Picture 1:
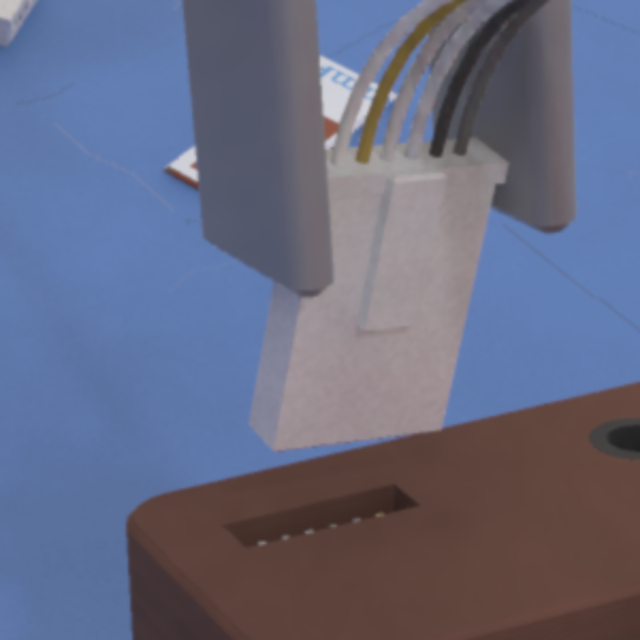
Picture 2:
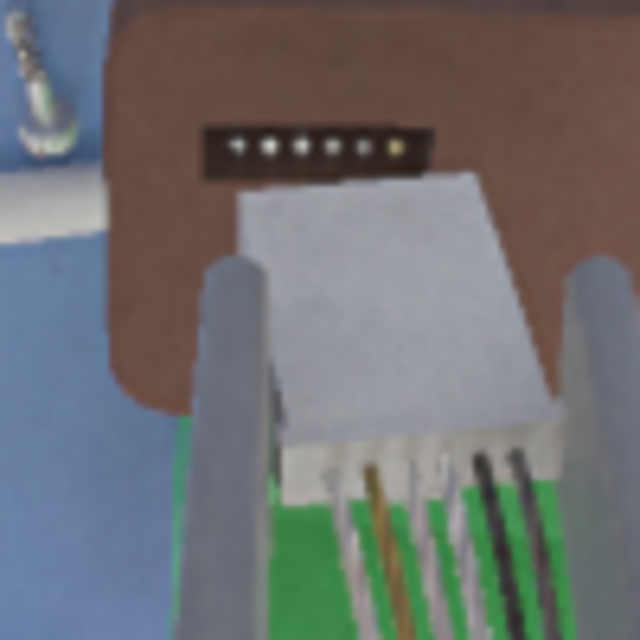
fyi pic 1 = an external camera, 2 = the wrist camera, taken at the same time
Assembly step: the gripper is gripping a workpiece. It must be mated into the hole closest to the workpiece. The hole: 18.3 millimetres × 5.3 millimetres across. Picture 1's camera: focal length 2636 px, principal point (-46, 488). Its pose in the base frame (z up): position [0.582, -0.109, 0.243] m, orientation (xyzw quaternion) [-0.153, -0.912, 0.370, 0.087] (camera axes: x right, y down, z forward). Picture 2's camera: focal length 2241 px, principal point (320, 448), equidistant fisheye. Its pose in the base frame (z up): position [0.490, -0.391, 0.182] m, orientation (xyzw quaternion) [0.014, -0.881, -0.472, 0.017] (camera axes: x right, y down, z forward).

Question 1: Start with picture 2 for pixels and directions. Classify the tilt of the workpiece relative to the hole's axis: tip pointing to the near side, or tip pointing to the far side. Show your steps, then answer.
If it were straight, the workpiece would be seen about 30° from end-on
It's seen about 39° from end-on
Its rear end leans 39 - 30 = 9° to the far side, so its tip points to the near side
So: near side
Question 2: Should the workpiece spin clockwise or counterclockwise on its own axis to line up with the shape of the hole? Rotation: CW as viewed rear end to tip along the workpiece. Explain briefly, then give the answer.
Across its tip, its midline runs from (238, 216) to (471, 196)
Matched to the hole, that would run from (238, 213) to (471, 199)
So it's rolled about 2° counterclockwise
So: clockwise
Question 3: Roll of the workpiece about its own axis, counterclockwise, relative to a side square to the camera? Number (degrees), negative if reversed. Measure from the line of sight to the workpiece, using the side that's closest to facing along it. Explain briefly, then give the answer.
Across its tip, its midline runs from (238, 216) to (471, 196)
Square to the camera, that would run from (241, 237) to (470, 175)
So it's rolled about 13° clockwise
So: -13
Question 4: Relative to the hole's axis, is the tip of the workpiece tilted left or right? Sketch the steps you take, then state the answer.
Tip at (355, 206)
20 mm back along its center line: (403, 383)
If it were straight, that would be at (368, 350)
The difference has a component of 32.6 px right
At about 14.5 px/mm, that's 32.6 / 14.5 = 2.2 mm
Its rear end leans asin(2.2 / 20) = 6° that way, so its tip points left
So: left
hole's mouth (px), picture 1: (321, 515)
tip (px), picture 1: (345, 429)
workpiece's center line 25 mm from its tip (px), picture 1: (392, 188)
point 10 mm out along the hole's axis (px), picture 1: (319, 419)
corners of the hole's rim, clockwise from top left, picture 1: (222, 525), (394, 484), (421, 505), (246, 548)
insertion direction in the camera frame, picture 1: [0.08, 0.90, 0.44]
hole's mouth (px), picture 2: (317, 154)
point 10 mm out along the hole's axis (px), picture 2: (321, 217)
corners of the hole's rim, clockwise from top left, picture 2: (202, 123), (435, 127), (431, 185), (201, 182)
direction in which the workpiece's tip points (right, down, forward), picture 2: [-0.15, -0.69, 0.70]
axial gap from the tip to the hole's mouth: 8.4 mm
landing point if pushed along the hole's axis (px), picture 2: (351, 154)
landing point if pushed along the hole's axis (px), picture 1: (346, 509)
